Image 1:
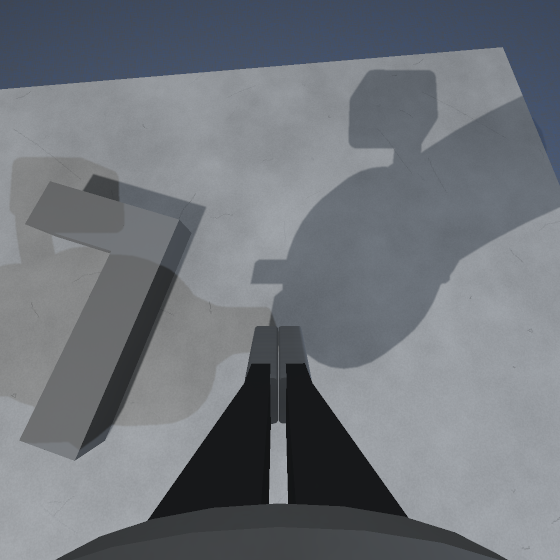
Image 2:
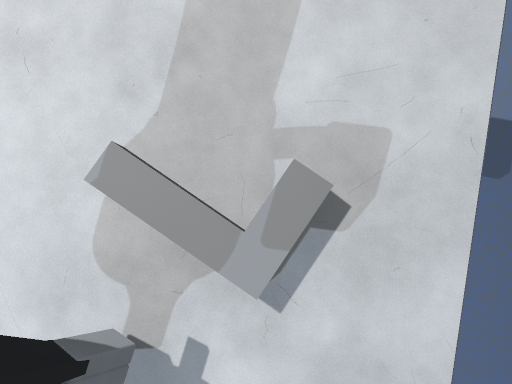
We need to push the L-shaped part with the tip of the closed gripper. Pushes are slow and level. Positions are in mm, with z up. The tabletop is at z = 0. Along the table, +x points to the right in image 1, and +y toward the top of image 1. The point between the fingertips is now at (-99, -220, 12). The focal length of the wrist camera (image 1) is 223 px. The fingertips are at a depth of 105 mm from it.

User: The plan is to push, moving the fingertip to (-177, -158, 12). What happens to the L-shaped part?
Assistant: It slides, and turns counterclockwise by about 30° (seen from above).

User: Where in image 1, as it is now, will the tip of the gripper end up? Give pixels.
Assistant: (128, 220)

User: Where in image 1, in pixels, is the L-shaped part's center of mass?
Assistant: (111, 288)
